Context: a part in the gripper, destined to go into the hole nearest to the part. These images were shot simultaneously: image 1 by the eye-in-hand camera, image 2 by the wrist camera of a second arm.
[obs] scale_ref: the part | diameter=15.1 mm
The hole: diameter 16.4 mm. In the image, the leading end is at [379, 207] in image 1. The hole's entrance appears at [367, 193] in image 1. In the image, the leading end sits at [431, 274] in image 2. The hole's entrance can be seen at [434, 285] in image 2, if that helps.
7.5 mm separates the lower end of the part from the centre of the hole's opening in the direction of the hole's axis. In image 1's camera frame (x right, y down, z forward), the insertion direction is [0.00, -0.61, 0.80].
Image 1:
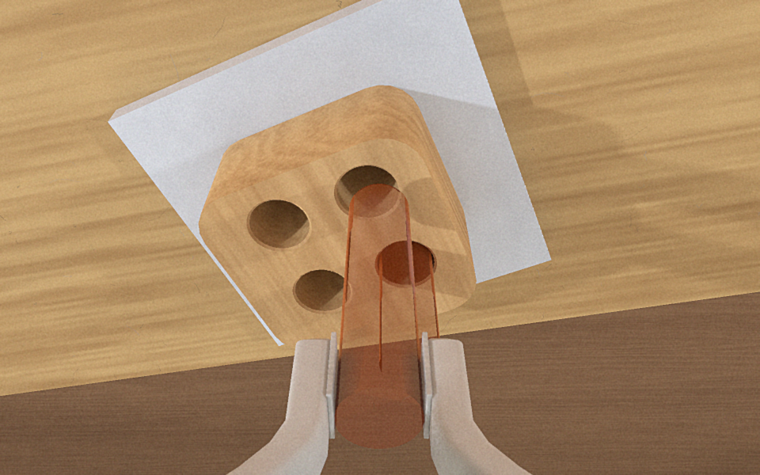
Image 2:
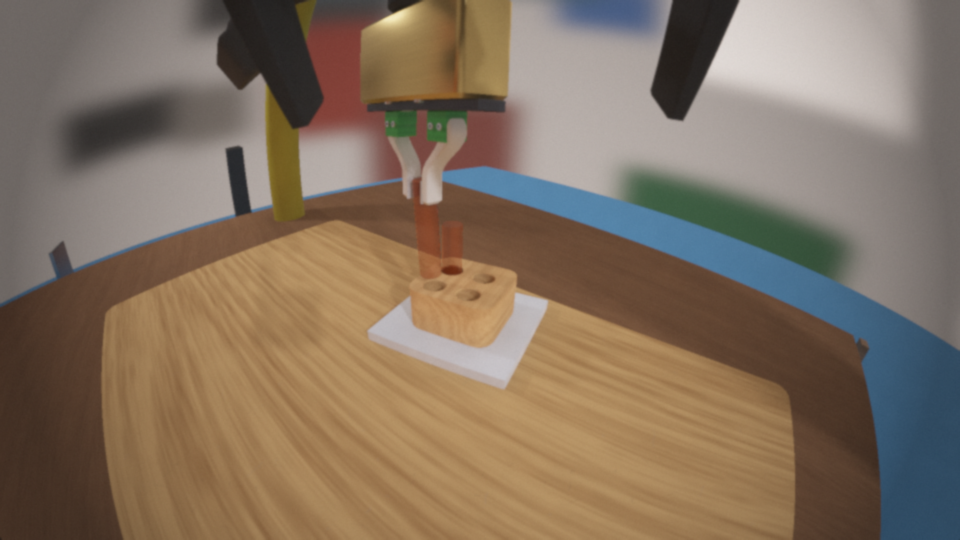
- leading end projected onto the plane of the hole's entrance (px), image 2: [431, 283]
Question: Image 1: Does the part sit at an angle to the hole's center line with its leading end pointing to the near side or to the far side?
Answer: far side
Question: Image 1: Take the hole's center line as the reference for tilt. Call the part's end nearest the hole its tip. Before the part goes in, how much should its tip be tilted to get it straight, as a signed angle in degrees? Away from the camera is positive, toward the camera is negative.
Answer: -3.3°
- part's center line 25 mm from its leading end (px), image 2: [428, 241]
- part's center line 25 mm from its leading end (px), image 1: [379, 267]
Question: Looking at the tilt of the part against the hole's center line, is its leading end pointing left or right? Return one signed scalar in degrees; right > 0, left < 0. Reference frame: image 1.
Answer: 0.0
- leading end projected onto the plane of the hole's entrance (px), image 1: [379, 191]
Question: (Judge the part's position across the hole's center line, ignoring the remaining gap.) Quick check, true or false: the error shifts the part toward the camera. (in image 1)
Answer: True
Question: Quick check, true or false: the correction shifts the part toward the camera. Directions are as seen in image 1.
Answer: False
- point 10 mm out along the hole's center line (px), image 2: [434, 272]
